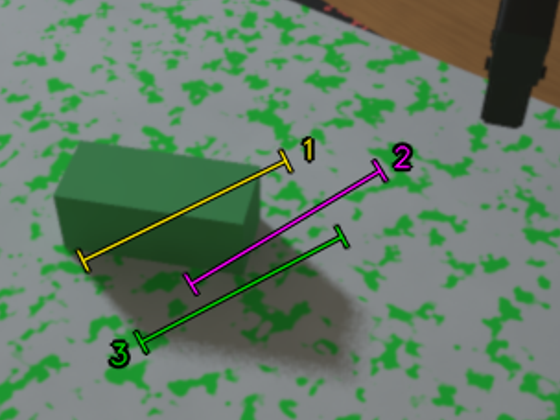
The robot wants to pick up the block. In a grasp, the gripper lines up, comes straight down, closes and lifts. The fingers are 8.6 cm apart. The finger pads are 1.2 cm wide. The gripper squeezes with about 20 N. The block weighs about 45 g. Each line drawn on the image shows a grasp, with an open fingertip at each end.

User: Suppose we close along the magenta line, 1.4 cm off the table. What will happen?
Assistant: A finger catches its edge, and pushes it aside.
